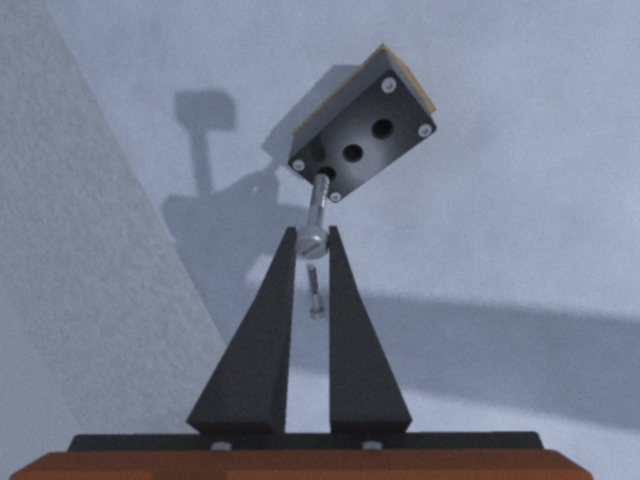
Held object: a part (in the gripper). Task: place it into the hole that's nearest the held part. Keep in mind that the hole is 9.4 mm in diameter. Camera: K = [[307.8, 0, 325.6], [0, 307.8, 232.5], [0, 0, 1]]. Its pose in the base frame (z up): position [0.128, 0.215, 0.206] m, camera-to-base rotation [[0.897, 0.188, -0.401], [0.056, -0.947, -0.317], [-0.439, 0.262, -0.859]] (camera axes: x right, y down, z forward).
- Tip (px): x=321, y=179
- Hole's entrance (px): x=326, y=174
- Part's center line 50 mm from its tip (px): x=311, y=245
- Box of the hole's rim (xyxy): [318, 168, 334, 181]
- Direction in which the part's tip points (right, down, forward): [0.08, -0.69, 0.72]
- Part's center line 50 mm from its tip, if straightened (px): x=316, y=246
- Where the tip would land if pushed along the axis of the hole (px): x=322, y=167
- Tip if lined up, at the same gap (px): x=325, y=186

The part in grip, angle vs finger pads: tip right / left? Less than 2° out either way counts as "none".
Right

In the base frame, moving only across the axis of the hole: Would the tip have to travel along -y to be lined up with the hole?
Yes

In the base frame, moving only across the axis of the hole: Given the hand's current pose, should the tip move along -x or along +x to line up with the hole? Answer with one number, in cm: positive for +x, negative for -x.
+0.14

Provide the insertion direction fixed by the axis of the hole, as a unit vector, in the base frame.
[-0.39, 0.44, -0.81]

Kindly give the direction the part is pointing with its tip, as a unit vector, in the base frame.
[-0.35, 0.44, -0.83]

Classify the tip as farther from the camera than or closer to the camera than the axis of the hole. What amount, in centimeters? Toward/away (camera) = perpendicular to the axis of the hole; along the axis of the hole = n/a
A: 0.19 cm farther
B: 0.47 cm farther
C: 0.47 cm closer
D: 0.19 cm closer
C
